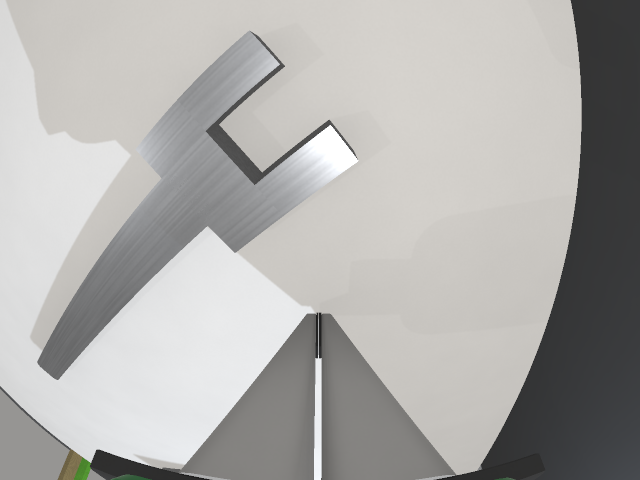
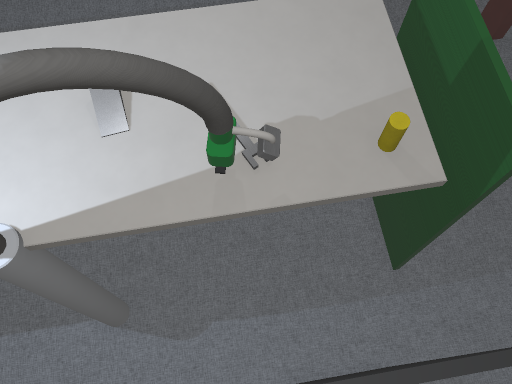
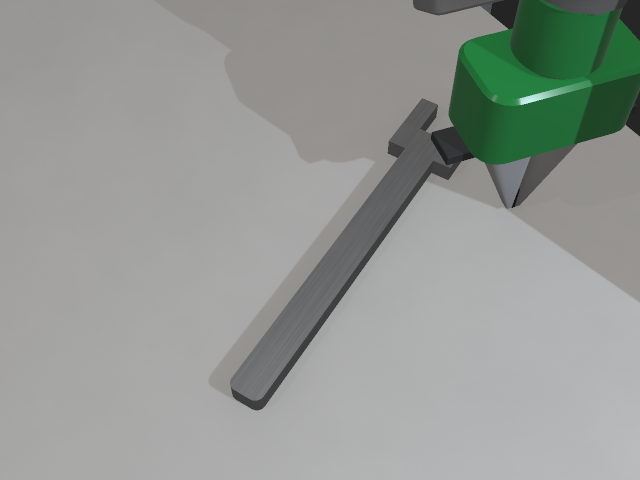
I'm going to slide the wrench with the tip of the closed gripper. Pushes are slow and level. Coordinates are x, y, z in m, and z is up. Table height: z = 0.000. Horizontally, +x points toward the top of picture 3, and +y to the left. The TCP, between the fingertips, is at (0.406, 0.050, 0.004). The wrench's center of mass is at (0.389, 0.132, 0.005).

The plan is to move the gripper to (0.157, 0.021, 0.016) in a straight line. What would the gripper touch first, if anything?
Nothing
